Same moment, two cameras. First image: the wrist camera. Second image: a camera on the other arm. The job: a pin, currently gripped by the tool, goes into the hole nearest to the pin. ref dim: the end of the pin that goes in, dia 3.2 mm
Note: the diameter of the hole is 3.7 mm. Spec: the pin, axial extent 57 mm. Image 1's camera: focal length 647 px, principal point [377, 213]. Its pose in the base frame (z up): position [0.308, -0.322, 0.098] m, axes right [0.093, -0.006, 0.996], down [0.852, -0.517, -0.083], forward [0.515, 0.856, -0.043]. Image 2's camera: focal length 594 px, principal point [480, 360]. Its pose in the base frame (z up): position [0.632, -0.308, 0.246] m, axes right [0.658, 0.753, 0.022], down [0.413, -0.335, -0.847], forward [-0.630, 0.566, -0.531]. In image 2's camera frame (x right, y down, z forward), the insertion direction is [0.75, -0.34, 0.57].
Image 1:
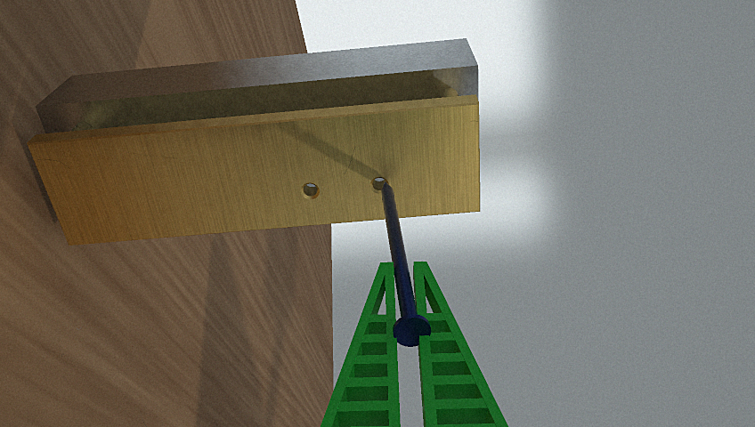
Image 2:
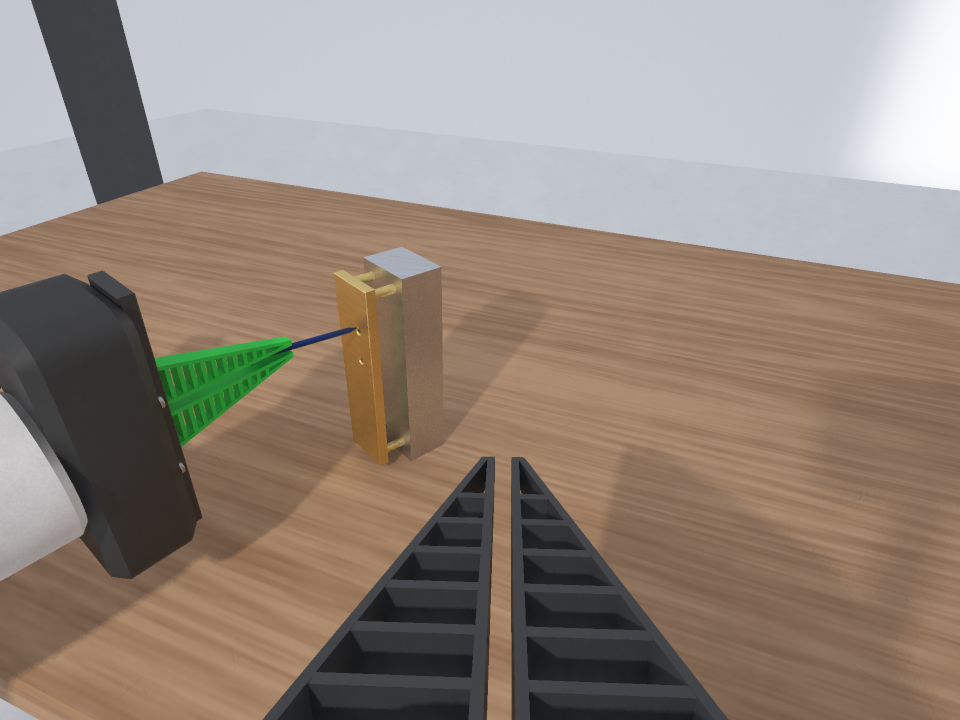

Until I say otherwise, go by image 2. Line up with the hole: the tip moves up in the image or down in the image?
down

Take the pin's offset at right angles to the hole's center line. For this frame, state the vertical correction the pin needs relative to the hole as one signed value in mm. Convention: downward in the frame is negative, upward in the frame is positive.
-1.8 mm

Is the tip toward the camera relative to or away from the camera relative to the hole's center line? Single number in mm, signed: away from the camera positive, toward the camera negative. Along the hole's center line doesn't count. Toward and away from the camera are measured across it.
-0.3

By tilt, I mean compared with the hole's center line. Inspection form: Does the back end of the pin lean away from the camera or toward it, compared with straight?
The back end leans 2° toward the camera.

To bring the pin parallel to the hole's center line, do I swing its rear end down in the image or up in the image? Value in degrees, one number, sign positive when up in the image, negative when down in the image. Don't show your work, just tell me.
-3

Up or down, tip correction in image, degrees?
Up 3°
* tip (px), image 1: [385, 182]
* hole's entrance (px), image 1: [379, 185]
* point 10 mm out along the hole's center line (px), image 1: [379, 204]
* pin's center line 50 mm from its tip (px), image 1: [407, 306]
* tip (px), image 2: [356, 327]
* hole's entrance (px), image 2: [358, 331]
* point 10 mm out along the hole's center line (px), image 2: [341, 337]
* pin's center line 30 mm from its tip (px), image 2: [303, 343]
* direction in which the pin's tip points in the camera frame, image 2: [0.75, -0.28, 0.60]
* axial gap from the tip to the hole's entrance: 0.2 mm
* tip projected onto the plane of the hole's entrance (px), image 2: [357, 327]
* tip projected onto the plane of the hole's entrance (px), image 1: [385, 182]
